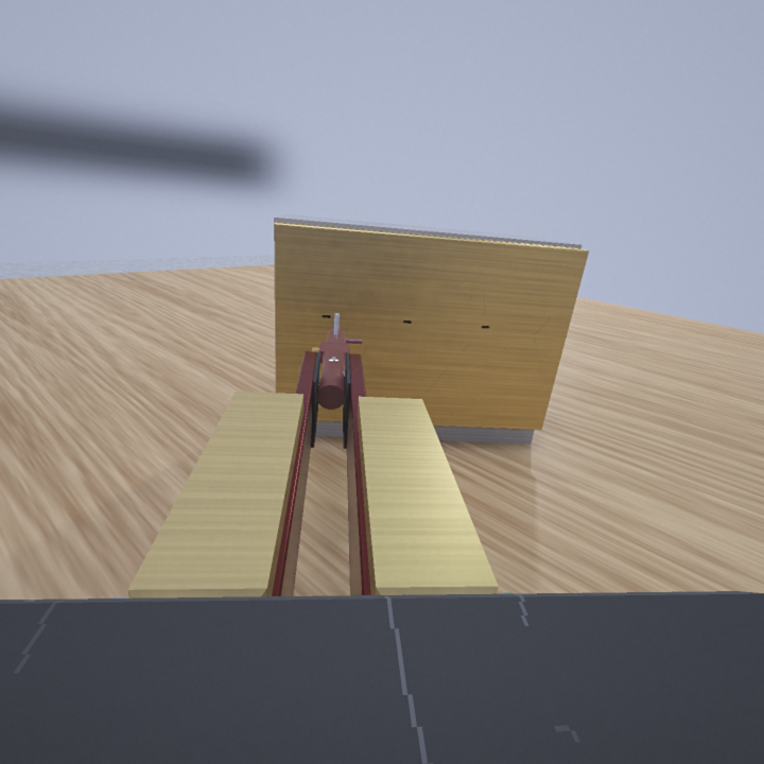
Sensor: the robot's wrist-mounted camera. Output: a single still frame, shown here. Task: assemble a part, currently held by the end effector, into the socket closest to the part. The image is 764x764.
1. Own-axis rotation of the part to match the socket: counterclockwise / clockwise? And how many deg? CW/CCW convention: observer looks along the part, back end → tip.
Can't tell exactly from this view: probably between 8 degrees clockwise and 23 degrees counterclockwise. A closer look or another angle would help.

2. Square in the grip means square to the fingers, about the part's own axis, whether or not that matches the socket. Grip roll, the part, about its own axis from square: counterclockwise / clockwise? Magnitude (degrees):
Unclear from this view: probably between 27 degrees clockwise and 4 degrees counterclockwise. I'd look again from closer, or from another side.

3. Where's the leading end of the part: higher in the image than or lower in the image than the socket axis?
Lower

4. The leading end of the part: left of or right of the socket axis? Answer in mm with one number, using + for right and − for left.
4.9

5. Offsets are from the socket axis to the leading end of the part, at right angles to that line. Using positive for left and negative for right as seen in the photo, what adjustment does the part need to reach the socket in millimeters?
+4.9 mm

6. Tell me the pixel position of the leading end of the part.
[336, 329]

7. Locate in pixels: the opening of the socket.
[326, 316]

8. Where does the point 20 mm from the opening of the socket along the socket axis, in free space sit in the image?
[324, 328]

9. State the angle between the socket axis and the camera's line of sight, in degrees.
15 degrees

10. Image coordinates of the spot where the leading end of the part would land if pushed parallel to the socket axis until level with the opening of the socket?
[337, 319]

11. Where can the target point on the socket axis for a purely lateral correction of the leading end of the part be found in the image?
[324, 325]

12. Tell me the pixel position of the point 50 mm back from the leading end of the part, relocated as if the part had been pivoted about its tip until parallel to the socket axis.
[333, 373]

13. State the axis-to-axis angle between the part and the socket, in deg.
1 degree
